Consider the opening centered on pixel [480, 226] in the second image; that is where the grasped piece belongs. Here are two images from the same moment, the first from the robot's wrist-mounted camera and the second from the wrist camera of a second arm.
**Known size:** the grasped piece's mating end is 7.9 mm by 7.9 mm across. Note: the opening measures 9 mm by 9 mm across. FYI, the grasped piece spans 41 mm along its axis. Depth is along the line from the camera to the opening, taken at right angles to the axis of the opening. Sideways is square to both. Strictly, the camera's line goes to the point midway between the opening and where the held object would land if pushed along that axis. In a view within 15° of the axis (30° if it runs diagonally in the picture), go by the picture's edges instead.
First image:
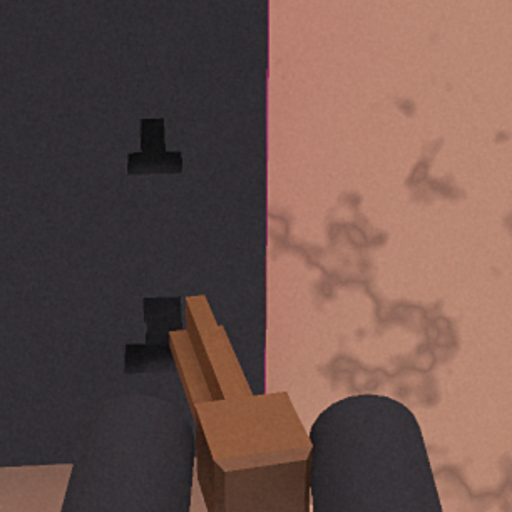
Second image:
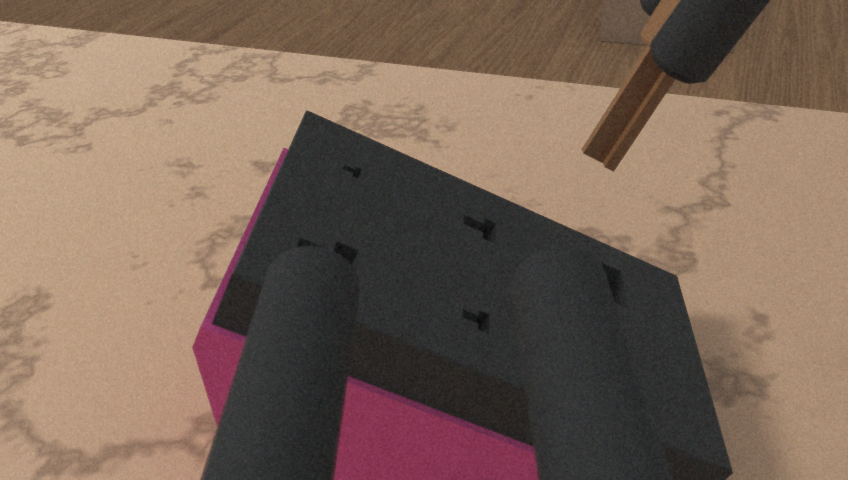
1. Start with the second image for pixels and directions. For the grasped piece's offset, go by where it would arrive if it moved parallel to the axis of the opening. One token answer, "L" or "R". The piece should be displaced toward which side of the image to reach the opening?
L
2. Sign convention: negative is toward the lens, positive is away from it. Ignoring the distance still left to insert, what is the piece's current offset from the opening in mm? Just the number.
10.5
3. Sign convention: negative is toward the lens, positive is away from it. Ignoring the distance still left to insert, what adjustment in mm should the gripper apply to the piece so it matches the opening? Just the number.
-10.5
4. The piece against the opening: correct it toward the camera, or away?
toward the camera
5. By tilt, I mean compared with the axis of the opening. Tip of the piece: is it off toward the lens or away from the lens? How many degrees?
Toward the lens, 8.9°
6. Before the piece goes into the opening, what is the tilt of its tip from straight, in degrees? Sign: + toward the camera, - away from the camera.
+8.9°
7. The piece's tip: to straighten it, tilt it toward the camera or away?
Away, by 8.9°.
